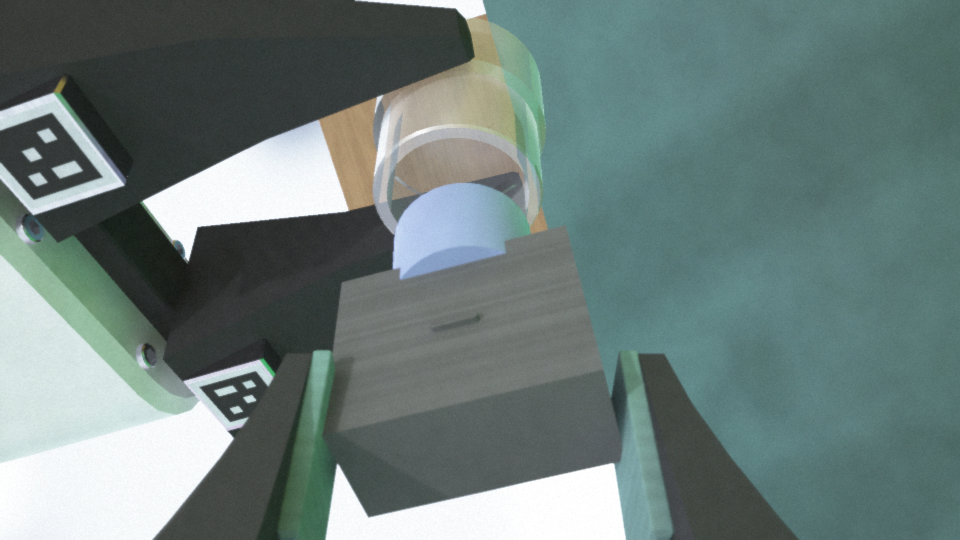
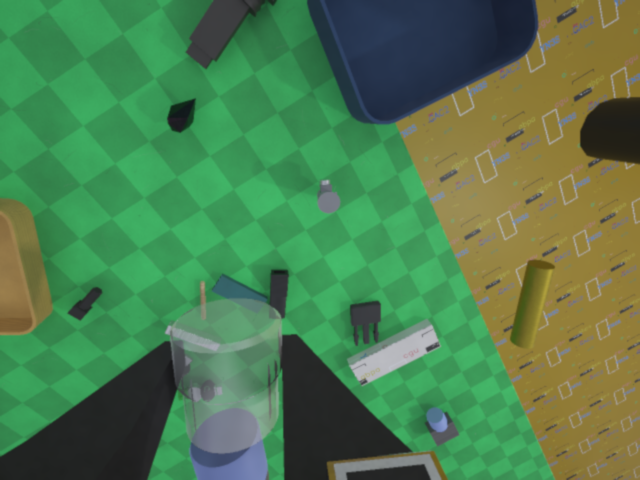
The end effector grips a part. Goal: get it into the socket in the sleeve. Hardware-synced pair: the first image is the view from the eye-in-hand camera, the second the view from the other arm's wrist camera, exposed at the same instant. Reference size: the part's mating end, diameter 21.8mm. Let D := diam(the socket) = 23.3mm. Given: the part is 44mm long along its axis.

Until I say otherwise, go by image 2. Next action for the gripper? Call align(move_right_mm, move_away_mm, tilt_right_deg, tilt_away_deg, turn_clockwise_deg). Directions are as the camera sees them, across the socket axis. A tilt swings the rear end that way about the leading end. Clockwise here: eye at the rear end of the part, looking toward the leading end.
align(3.2, -0.5, -8, -4, 0)
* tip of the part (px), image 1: (462, 239)
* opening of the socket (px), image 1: (457, 197)
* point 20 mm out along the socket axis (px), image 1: (455, 283)
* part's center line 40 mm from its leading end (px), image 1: (476, 422)
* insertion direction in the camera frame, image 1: [0.00, -0.69, 0.72]
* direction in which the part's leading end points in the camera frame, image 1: [-0.05, -0.59, 0.81]
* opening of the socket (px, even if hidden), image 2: (234, 415)
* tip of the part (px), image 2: (224, 434)
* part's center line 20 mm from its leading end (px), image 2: (236, 478)
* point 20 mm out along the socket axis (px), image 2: (237, 466)
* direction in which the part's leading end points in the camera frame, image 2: [-0.10, -0.94, -0.34]
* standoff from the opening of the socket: 7 mm
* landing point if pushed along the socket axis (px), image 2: (223, 417)
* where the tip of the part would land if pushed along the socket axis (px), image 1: (463, 212)
